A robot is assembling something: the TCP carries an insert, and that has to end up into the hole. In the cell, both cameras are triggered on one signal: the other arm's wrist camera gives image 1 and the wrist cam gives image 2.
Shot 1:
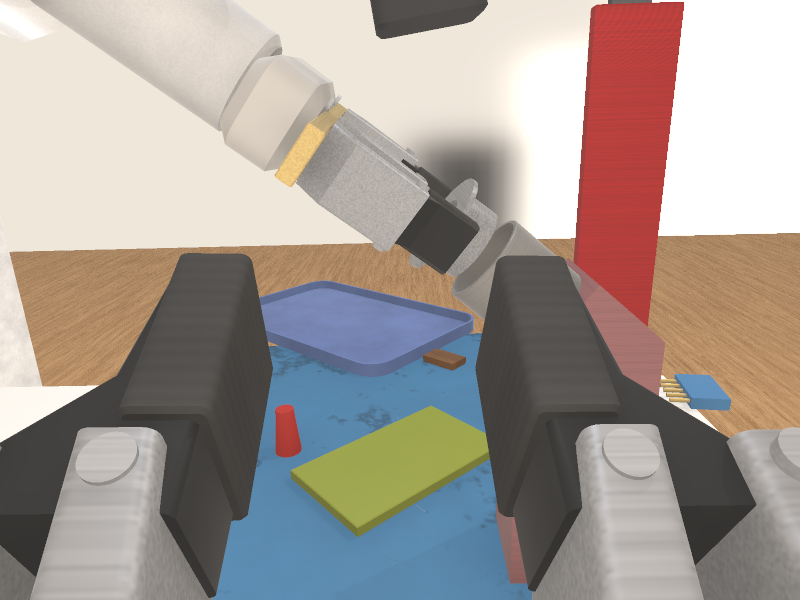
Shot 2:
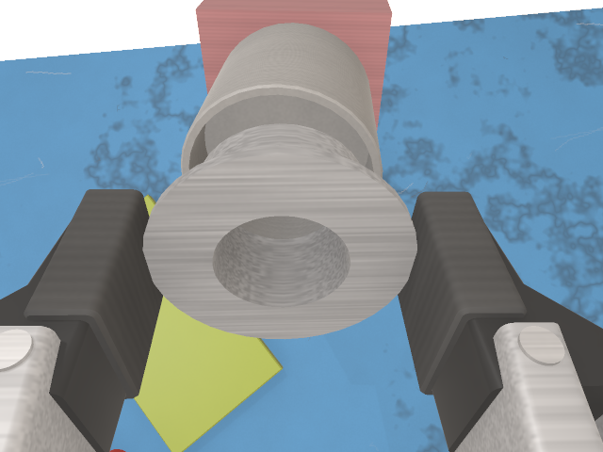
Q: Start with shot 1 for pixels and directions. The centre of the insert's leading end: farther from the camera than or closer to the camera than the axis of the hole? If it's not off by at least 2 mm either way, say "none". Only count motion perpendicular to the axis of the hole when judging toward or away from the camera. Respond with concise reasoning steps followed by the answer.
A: Shot 1: leading end at [472, 244], hole at [482, 257]
Shot 2: leading end at [282, 198], hole at [281, 182]
Let g be the gap along the axis, d the offset away from shot 1's camera, and s the offset downward in shot 1
s ≈ -1.3 mm
In shot 1 it looks 6.6 mm out along the axis: 0.97 g + 0.24 d = 6.6
In shot 2 it looks 0.7 mm across the axis (right is positive): -0.97 d + 0.25 s = 0.7
Solving: g = 7.1 mm, d = -1.1 mm
Answer: none

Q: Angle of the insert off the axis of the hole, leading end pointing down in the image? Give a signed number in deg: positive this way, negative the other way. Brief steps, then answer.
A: Leading end at [472, 244]
10 mm back along its center line: [453, 231]
If it were straight, that would be at [454, 229]
The difference has a component of 1.6 px down in the image
At about 2.44 px/mm, that's 1.6 / 2.44 = 0.7 mm
Its back end leans asin(0.7 / 10) = 4° that way, so its leading end points up in the image
Answer: -4

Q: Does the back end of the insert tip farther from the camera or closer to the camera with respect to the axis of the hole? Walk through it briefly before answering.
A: If it were straight, the insert would be seen about 77° from end-on
It's seen about 73° from end-on
Its back end leans 77 - 73 = 4° closer to the camera, so its leading end points farther from the camera
Answer: closer

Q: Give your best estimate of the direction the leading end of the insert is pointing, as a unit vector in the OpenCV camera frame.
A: [0.81, 0.54, 0.25]

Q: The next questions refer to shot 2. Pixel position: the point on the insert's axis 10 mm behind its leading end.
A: [282, 236]

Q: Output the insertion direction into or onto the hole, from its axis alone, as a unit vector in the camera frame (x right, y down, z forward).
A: [0.06, -0.65, 0.76]

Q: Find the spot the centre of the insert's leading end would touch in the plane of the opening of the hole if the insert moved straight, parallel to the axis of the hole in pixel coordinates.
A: [285, 177]

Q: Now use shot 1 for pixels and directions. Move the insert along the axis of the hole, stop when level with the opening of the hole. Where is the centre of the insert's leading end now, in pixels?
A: [484, 255]
